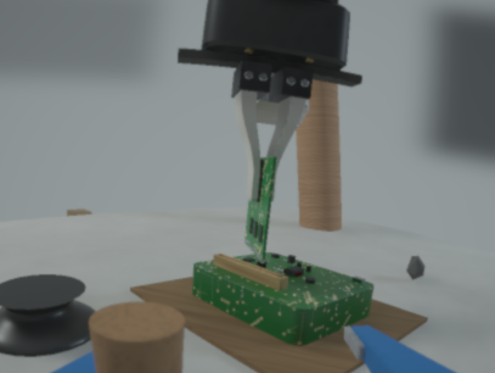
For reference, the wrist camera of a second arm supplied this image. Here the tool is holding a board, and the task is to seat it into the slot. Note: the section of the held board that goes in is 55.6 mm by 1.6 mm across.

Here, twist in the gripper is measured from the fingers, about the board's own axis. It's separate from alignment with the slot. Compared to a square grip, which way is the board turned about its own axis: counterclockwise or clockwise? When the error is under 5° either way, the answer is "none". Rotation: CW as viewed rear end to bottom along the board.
none

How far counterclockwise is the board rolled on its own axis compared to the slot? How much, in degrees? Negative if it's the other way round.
-33

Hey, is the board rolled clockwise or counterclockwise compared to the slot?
clockwise

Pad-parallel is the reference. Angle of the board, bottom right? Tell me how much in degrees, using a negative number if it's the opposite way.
-1

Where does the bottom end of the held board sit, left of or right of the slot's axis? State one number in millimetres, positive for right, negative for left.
2.4

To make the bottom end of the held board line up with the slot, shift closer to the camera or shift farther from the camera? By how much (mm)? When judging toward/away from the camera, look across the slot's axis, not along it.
Unclear from this view: probably between 4.0 mm closer and 9.0 mm farther. I'd look again from closer, or from another side.

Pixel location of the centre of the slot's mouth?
(248, 264)

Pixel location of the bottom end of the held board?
(253, 252)

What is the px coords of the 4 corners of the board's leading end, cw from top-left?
(244, 243), (246, 243), (264, 263), (261, 263)

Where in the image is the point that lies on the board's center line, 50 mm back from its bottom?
(262, 169)

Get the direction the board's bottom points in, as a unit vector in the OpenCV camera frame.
[-0.11, 0.97, 0.23]

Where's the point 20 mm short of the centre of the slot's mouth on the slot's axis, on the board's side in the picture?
(250, 232)

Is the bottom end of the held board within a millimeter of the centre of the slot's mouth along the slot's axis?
no

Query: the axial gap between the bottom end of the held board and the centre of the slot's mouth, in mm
8.6 mm

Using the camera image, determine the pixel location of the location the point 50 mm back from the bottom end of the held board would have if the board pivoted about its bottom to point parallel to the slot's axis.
(260, 169)

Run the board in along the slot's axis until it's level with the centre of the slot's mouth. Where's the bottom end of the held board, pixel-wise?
(252, 265)
